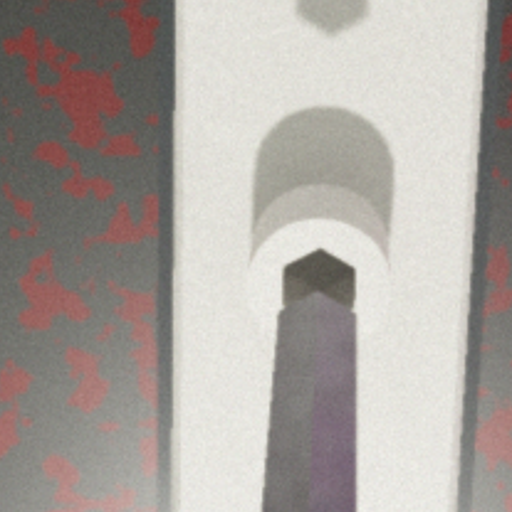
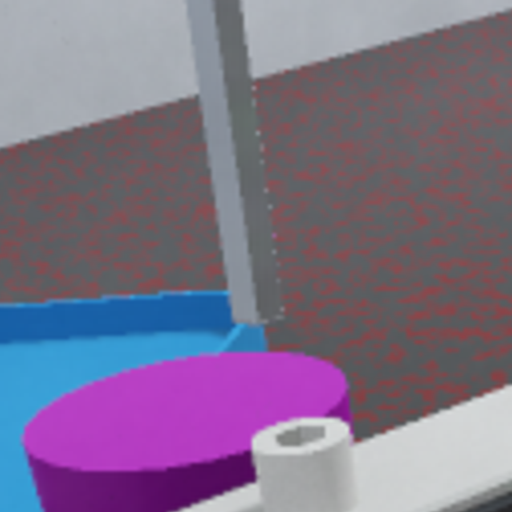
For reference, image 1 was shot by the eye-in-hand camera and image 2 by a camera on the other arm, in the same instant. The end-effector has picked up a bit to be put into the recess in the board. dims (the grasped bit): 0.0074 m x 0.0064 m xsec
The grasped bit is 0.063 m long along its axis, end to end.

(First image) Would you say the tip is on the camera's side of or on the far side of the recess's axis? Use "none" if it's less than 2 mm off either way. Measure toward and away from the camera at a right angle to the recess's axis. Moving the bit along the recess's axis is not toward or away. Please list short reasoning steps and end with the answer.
The first image: tip at (316, 330), recess at (319, 287)
The second image: tip at (259, 318), recess at (300, 436)
Let g be the gap along the axis, d the offset away from the first image's camera, and s the offset to the right in the first image
s ≈ -0.1 mm
In the first image it looks 3.5 mm out along the axis: 0.37 g + 0.93 d = 3.5
In the second image it looks 15.4 mm out along the axis: 0.94 g + 0.17 d + 0.3 s = 15.4
Solving: g = 17.0 mm, d = -3.0 mm
So: camera's side

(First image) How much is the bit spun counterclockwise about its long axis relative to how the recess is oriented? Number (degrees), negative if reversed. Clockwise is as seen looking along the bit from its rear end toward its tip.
0

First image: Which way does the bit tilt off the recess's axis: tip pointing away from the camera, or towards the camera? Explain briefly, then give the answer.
If it were straight, the bit would be seen about 23° from end-on
It's seen about 25° from end-on
Its rear end leans 25 - 23 = 2° away from the camera, so its tip points towards the camera
So: towards

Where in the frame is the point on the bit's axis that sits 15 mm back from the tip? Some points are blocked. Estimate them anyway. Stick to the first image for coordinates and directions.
(313, 415)

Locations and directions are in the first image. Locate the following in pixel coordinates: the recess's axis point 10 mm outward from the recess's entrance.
(317, 330)

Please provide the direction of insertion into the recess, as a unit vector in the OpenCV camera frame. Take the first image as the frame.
[0.00, -0.34, 0.94]

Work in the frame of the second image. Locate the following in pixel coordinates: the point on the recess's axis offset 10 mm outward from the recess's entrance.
(287, 363)

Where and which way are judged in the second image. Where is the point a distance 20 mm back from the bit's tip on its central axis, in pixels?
(236, 159)

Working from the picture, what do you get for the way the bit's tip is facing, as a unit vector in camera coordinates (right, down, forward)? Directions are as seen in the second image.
[0.08, 0.91, 0.40]

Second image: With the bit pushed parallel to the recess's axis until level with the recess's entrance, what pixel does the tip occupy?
(281, 443)

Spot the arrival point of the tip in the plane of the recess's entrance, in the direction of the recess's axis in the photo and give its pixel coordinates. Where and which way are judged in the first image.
(318, 256)
